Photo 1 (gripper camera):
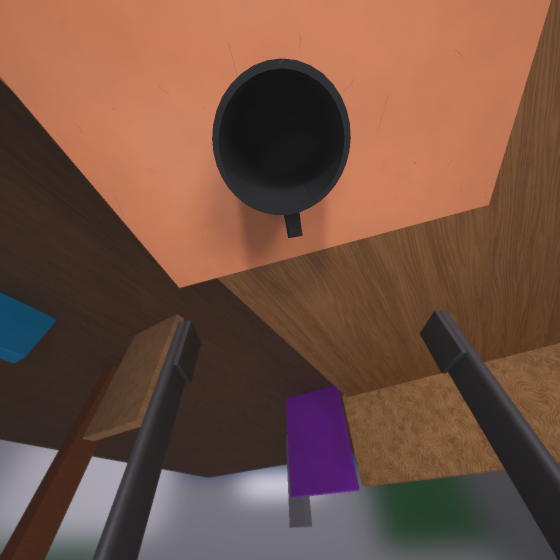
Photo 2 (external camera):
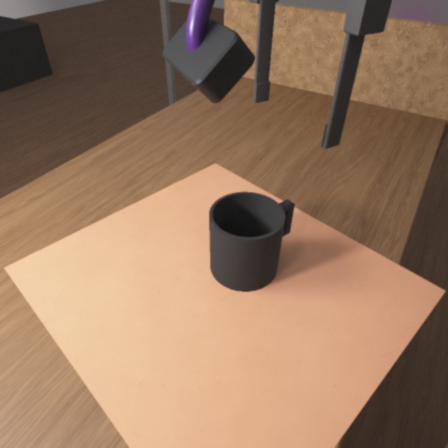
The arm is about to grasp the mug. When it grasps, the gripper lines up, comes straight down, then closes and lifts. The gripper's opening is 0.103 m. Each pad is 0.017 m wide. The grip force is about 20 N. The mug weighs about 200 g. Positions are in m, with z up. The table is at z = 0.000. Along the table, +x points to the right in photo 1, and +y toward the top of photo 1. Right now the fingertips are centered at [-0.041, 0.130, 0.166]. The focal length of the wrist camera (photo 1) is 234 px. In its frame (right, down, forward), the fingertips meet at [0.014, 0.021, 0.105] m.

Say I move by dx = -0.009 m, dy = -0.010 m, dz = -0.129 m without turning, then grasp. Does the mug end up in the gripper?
Yes.

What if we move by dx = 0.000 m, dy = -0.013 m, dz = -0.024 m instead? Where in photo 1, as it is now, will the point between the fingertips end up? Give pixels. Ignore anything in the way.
[303, 306]

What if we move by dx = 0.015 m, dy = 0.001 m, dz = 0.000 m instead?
[344, 325]

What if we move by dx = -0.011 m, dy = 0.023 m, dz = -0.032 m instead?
[285, 244]

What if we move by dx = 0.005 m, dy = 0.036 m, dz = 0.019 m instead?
[350, 304]

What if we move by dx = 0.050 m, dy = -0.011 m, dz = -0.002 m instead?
[410, 334]

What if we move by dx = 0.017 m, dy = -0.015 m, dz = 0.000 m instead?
[343, 344]

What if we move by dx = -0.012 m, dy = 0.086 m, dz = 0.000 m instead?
[290, 66]

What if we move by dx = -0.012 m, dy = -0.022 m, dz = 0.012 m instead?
[284, 375]
